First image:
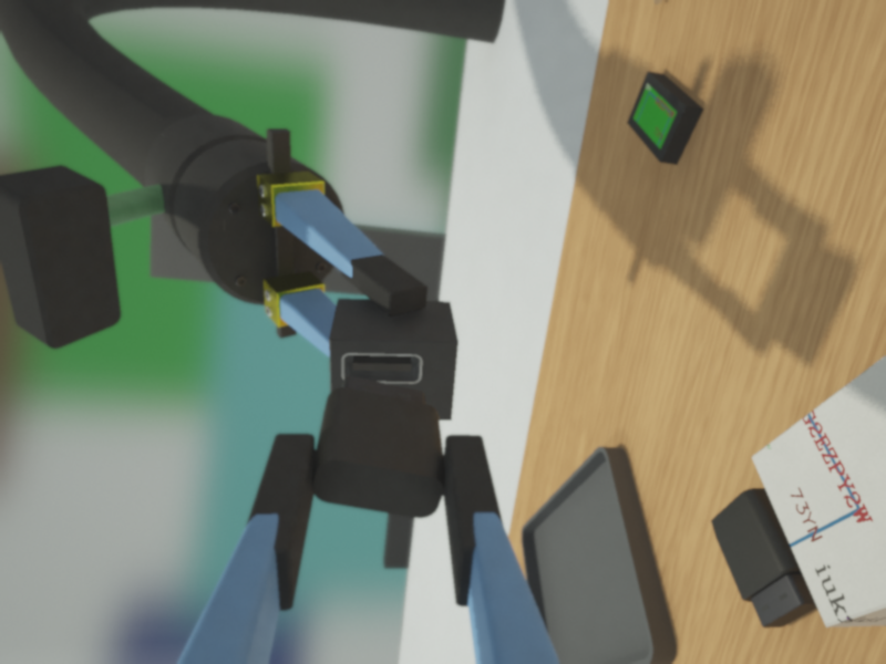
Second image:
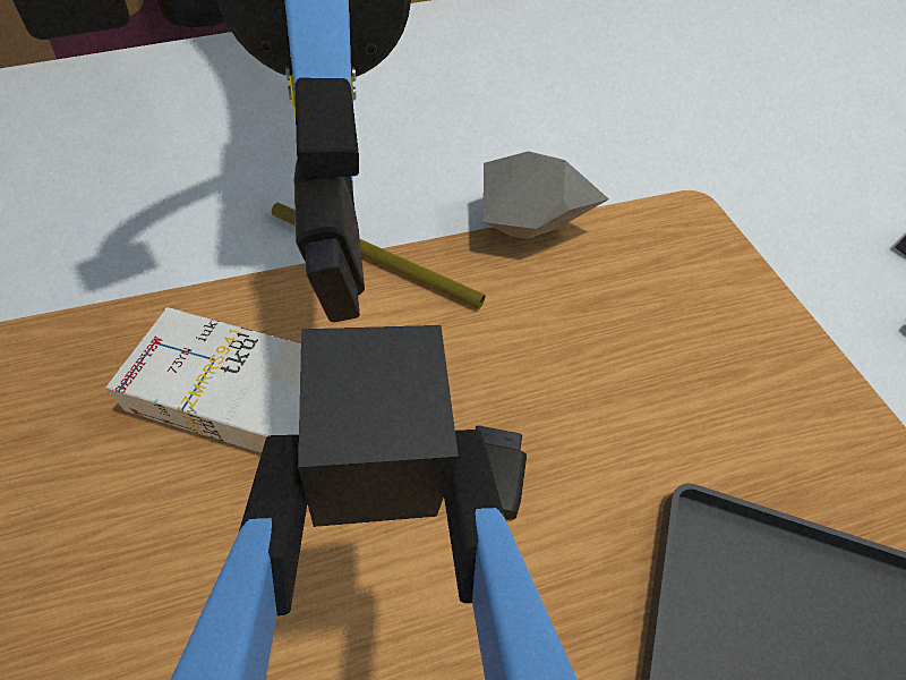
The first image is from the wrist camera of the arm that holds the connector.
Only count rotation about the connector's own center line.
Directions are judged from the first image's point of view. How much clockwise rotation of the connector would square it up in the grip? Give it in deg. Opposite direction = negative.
-12.7
